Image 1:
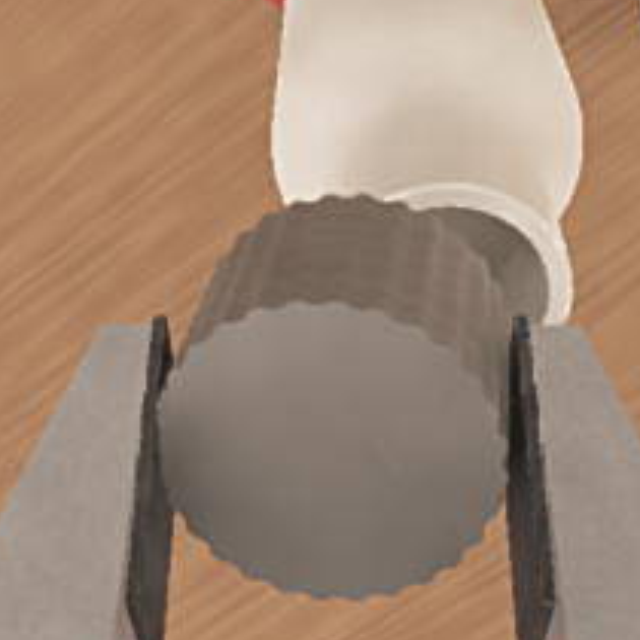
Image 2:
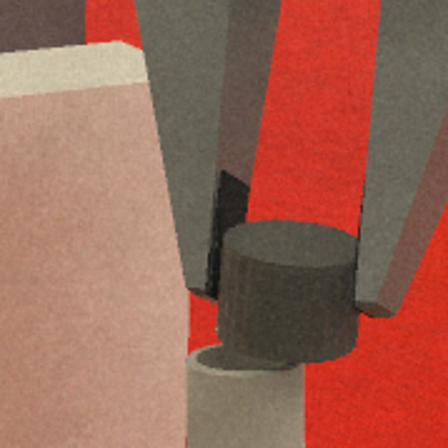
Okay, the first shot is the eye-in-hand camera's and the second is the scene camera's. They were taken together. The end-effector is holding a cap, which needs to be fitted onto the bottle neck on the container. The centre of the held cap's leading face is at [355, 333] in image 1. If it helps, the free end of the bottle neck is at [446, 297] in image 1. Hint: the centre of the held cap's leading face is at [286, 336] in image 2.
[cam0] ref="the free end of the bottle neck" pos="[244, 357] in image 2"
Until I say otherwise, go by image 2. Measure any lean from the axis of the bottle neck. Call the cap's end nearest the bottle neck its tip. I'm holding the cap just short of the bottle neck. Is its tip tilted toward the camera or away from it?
Away from the camera.

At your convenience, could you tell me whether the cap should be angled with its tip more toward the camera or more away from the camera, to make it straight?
Toward
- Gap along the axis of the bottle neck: 4.9 mm
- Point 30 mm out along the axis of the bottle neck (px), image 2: [242, 219]
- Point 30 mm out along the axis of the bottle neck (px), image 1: [471, 494]
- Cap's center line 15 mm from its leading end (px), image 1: [336, 419]
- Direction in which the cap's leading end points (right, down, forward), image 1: [0.12, -0.42, 0.90]
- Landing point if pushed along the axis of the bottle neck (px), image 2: [286, 359]
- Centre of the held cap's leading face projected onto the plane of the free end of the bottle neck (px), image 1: [354, 306]
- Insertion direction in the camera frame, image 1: [0.00, -0.48, 0.88]
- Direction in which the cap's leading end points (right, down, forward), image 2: [-0.07, 0.92, 0.38]
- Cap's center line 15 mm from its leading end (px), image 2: [292, 269]

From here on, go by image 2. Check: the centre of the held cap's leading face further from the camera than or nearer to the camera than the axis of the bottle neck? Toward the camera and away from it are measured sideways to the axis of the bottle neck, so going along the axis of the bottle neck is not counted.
Nearer

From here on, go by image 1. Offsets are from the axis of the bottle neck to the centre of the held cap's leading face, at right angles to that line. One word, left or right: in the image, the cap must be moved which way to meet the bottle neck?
right

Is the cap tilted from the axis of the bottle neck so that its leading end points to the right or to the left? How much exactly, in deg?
7 degrees right

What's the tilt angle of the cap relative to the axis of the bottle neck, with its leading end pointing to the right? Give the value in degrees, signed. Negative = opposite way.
+7
